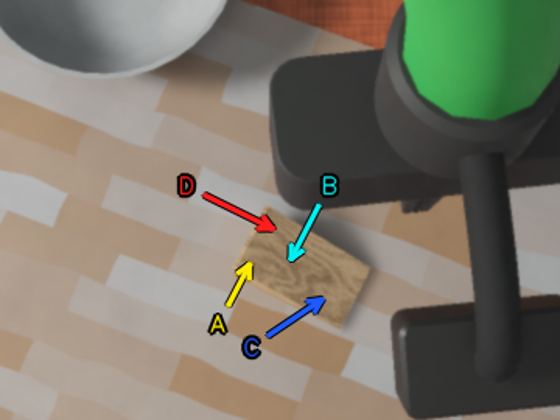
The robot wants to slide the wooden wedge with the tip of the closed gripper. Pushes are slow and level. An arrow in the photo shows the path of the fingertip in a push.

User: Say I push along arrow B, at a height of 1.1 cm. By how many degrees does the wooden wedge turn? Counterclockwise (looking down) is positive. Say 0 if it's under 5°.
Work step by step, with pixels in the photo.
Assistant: The push goes from (318, 205) to (291, 259).
In the photo, it goes mostly down.
The center of mass is at (288, 262).
The push's line passes through the center of mass.
Pushing down, through the center of mass, slides it with almost no turn.
Answer: 0
